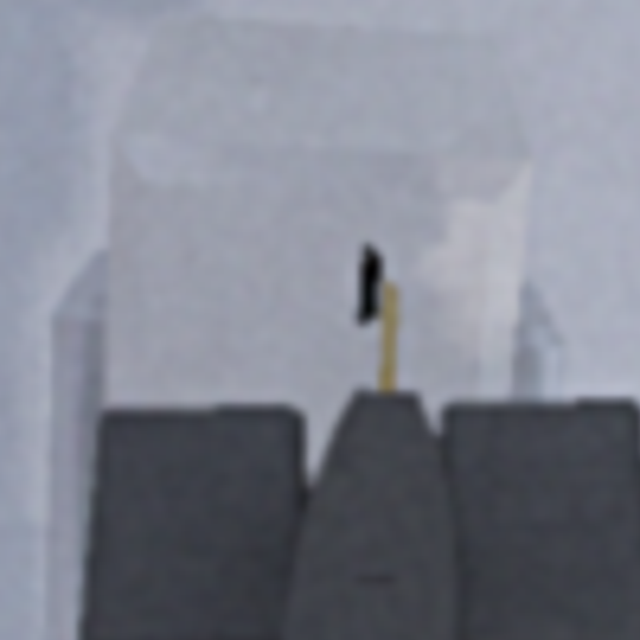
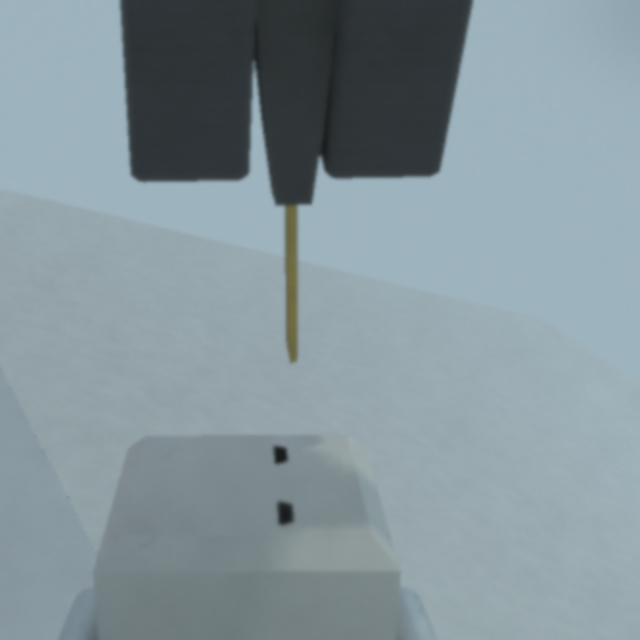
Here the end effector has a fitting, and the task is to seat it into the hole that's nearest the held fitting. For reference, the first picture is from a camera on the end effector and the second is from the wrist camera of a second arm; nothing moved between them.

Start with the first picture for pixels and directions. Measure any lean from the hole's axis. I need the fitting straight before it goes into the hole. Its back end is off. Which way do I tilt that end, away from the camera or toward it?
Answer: Toward the camera.
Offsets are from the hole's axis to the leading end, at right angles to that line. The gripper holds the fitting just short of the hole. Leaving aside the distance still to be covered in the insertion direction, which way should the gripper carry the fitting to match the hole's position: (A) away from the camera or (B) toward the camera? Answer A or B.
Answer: A
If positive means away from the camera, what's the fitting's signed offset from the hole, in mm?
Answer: -1.4 mm
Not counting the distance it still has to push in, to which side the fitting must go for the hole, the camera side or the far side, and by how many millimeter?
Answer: To the far side, 1.4 mm.
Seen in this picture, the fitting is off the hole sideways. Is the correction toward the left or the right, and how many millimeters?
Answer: Toward the left, 1.2 mm
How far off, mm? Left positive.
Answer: -1.2 mm
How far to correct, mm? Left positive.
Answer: 1.2 mm
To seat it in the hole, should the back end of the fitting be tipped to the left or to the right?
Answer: right
